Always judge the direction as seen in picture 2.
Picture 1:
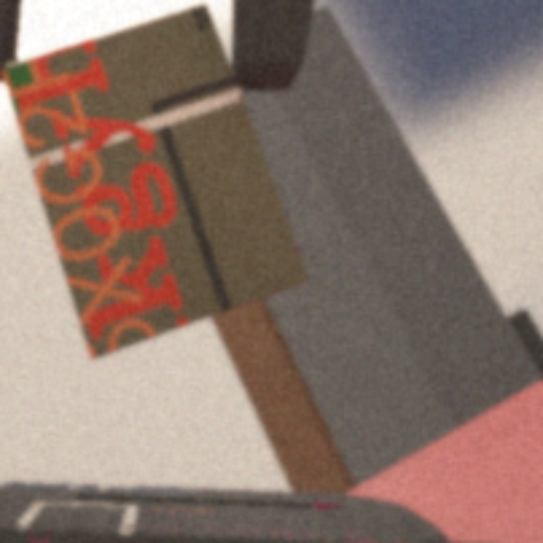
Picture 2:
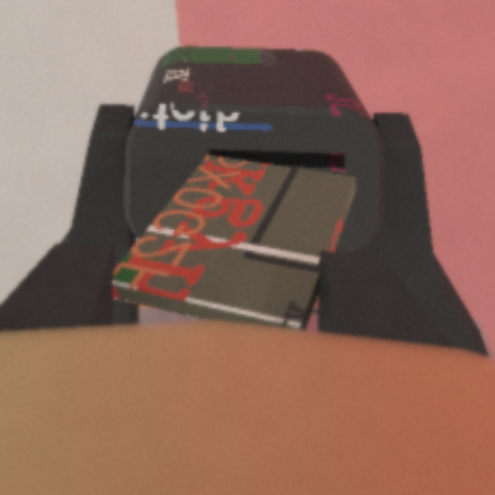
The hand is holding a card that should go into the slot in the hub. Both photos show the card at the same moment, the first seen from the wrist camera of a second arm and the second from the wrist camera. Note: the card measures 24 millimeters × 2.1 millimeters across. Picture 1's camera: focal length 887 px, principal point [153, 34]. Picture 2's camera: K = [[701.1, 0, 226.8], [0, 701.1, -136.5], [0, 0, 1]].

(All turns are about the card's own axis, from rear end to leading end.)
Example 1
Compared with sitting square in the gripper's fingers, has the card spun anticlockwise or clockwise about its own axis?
Anticlockwise
